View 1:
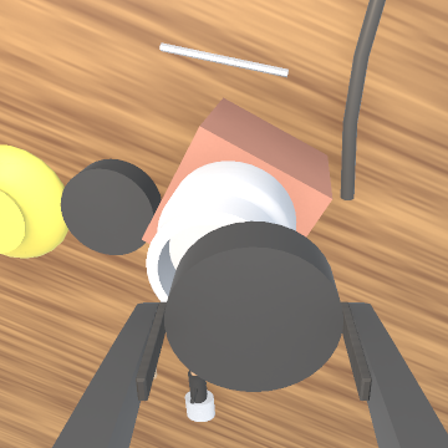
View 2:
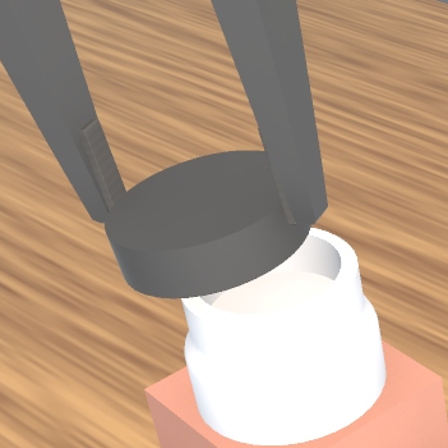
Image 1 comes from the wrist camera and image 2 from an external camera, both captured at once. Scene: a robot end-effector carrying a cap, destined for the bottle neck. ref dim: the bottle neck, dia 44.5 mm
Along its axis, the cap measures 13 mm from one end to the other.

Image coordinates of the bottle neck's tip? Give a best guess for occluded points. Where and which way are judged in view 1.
(213, 275)
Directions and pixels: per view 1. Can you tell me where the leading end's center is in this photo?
(253, 292)
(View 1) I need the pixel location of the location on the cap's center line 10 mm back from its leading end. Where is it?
(253, 315)
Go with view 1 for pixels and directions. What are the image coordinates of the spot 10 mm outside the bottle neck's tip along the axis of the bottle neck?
(206, 296)
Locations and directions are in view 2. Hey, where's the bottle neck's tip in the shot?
(268, 271)
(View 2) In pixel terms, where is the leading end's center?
(217, 244)
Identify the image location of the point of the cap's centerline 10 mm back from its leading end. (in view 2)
(205, 210)
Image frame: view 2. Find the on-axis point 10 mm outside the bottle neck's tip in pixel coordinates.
(261, 237)
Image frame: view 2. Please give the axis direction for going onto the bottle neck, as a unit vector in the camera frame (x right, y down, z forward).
[0.07, 0.81, 0.58]
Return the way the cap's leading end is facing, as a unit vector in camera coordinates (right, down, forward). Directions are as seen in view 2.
[0.19, 0.82, 0.54]
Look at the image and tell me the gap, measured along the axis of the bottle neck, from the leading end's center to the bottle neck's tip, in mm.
5.7
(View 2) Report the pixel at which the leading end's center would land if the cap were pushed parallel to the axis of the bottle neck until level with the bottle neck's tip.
(222, 263)
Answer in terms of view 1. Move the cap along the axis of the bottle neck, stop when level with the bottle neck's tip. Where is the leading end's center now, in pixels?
(256, 280)
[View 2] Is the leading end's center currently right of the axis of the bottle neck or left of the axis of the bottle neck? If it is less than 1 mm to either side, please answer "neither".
Left
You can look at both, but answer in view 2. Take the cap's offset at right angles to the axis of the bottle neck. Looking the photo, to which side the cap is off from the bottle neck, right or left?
Left
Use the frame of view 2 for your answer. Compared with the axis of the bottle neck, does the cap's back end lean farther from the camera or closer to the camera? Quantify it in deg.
4° farther
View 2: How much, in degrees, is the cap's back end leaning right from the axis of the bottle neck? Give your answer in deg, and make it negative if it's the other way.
-6
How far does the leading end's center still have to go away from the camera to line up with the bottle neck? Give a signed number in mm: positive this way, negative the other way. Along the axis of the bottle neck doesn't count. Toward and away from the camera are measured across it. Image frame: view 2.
-7.9
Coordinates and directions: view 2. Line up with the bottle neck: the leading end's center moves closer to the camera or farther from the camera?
Closer
